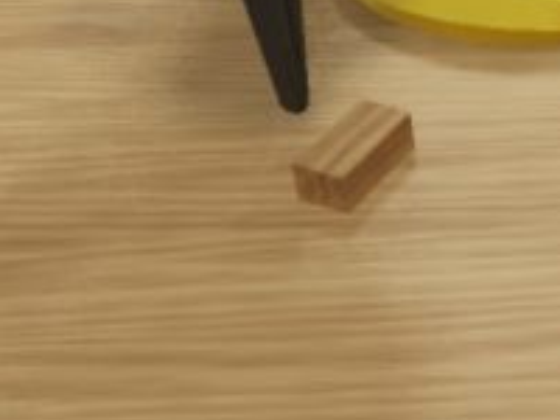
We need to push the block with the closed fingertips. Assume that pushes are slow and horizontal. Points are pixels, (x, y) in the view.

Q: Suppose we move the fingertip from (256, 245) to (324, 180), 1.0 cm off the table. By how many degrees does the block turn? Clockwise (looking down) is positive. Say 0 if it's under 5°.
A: 0
